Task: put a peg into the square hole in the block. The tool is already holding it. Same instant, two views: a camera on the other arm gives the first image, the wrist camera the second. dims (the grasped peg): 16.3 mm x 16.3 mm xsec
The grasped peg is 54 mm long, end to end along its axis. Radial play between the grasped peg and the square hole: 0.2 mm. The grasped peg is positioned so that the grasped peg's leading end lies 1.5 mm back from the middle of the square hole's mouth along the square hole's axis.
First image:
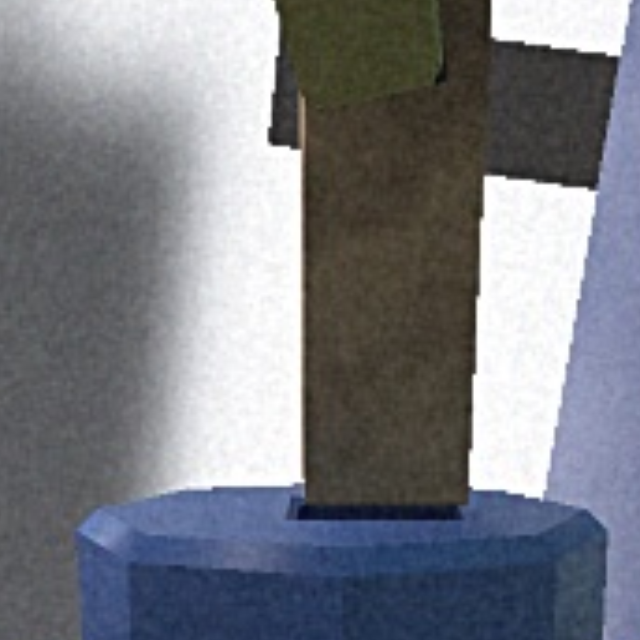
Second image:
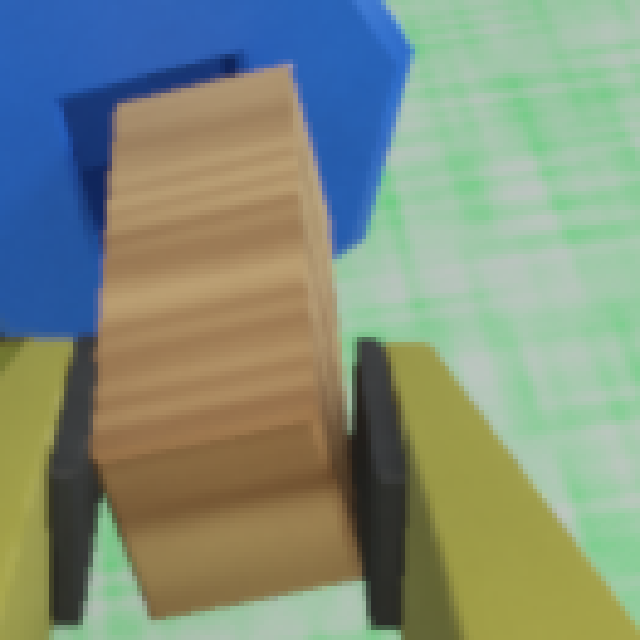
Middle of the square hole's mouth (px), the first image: (380, 507)
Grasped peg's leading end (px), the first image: (380, 485)
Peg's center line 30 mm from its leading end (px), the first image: (387, 177)
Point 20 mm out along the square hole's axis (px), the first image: (381, 299)
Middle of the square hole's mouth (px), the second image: (168, 162)
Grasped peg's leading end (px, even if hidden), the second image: (224, 157)
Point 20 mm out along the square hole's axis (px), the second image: (201, 265)
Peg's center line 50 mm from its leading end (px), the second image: (229, 489)
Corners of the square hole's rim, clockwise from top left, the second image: (60, 106), (236, 60), (269, 215), (102, 259)
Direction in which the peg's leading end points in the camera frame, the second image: [-0.01, -0.58, 0.81]
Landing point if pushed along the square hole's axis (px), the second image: (221, 150)
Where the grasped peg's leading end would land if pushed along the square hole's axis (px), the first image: (380, 500)
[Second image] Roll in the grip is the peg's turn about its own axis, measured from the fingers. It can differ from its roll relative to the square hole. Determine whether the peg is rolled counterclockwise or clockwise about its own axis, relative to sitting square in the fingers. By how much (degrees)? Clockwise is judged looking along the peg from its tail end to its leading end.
Counterclockwise, 15 degrees
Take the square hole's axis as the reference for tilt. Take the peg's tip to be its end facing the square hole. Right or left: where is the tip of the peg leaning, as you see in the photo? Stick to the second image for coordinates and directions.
right
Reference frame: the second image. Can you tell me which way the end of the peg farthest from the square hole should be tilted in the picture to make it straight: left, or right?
Right
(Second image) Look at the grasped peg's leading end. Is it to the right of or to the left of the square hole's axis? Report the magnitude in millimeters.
Right, 5.1 mm
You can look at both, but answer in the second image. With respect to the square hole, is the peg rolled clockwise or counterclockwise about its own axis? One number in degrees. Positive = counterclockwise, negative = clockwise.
+3
